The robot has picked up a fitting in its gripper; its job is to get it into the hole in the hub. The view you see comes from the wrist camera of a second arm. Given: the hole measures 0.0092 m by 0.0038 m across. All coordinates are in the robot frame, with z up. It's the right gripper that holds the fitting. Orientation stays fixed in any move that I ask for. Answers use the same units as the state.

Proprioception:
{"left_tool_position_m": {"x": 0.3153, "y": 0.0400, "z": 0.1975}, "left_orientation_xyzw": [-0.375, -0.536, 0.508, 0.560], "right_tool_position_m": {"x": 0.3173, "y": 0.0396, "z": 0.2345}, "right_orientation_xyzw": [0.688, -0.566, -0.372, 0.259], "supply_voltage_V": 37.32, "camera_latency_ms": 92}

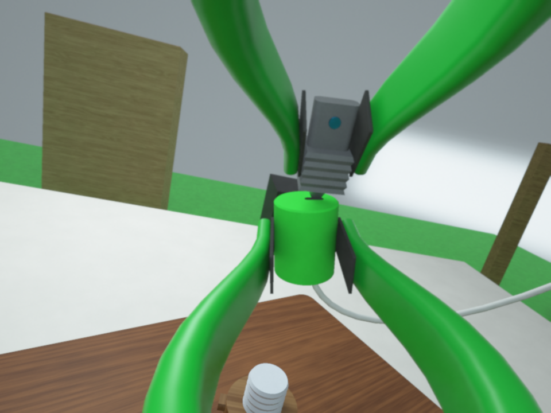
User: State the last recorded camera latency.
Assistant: 92 ms

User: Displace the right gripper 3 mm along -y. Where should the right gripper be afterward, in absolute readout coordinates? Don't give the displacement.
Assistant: {"x": 0.3173, "y": 0.0366, "z": 0.2345}
